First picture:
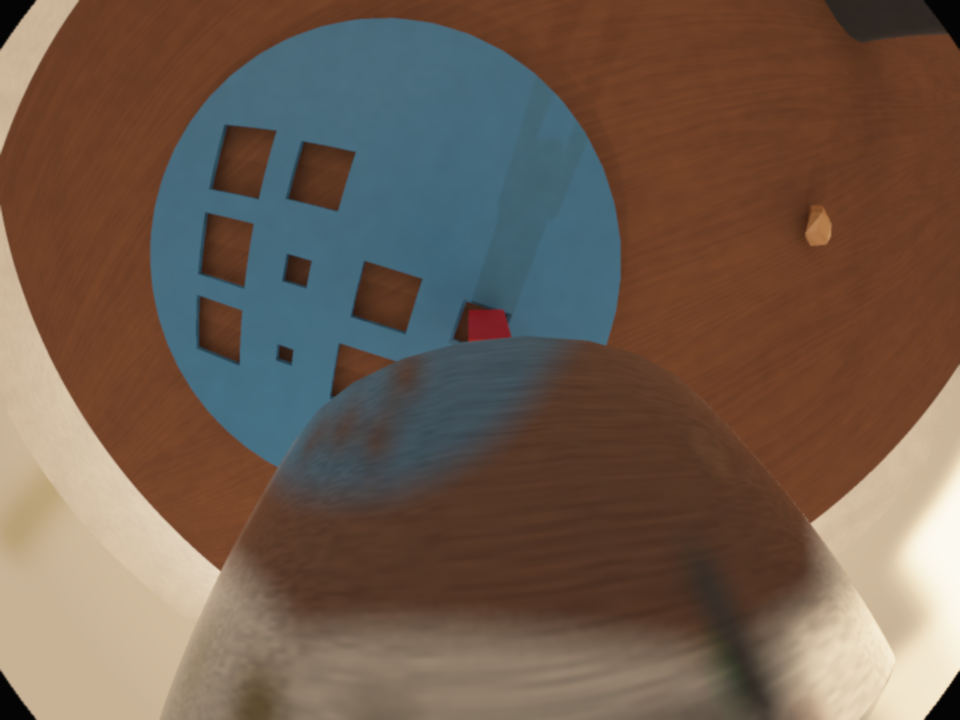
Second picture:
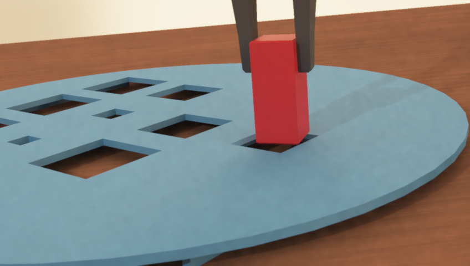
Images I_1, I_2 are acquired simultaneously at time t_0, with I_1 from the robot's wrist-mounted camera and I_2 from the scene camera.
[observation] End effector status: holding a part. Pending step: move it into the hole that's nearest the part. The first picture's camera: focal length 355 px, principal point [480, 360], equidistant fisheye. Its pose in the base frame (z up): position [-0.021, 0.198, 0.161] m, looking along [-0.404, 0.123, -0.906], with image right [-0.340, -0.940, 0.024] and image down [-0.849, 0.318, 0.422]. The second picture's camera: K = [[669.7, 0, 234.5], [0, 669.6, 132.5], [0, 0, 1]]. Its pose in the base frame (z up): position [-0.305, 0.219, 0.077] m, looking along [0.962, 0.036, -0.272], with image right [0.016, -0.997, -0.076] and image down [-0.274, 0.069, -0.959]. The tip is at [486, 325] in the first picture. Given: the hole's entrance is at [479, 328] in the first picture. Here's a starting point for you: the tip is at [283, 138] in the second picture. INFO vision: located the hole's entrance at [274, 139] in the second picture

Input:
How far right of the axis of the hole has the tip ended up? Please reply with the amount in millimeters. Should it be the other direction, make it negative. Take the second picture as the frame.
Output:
3
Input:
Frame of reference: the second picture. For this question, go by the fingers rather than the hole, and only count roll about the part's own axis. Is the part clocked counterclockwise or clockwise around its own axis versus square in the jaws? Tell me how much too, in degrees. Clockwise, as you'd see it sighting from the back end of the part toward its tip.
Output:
0°
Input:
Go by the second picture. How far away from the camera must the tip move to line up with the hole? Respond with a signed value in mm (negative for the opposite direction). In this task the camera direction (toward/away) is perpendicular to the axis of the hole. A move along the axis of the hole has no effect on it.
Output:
-1
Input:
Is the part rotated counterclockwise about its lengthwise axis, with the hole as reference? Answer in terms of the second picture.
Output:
yes
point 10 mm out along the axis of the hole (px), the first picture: [480, 336]
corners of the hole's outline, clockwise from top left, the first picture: [466, 302], [507, 316], [492, 354], [452, 341]
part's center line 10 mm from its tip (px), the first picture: [487, 333]
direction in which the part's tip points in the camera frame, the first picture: [-0.02, -0.42, 0.91]
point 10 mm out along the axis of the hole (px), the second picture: [272, 112]
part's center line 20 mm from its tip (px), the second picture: [280, 84]
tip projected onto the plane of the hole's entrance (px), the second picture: [283, 138]
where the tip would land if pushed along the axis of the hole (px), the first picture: [486, 325]
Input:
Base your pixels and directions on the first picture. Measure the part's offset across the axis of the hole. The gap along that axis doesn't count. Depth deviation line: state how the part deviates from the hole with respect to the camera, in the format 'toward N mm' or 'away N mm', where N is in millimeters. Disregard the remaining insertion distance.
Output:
toward 1 mm
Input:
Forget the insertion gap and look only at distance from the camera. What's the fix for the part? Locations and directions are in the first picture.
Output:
Move it away from the camera.
